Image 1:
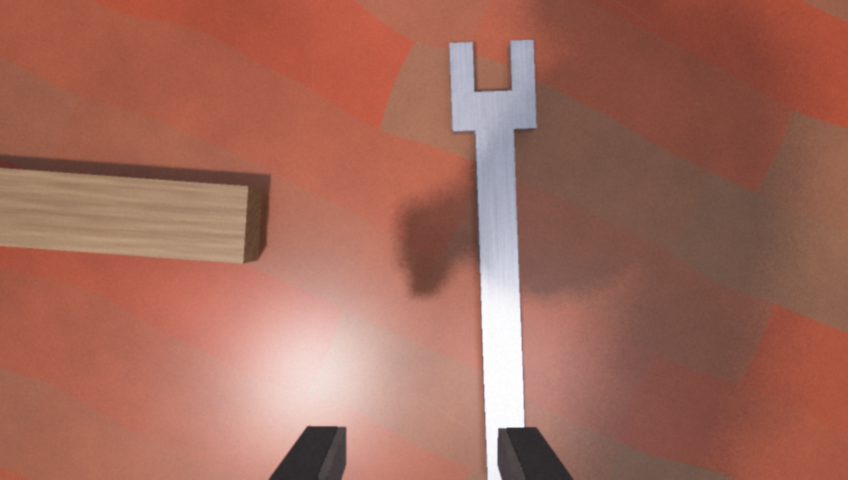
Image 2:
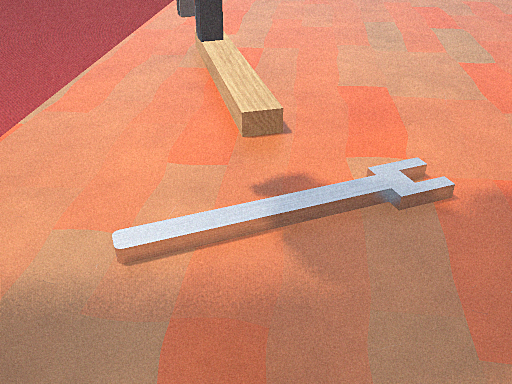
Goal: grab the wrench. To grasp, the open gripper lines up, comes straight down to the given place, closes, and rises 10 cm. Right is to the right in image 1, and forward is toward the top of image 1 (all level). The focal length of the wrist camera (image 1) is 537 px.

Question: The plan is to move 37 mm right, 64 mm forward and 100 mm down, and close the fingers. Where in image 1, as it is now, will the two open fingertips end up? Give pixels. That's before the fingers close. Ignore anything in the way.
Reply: [457, 217] and [547, 217]

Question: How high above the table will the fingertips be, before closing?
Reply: 5 mm

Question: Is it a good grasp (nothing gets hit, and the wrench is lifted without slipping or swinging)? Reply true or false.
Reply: true
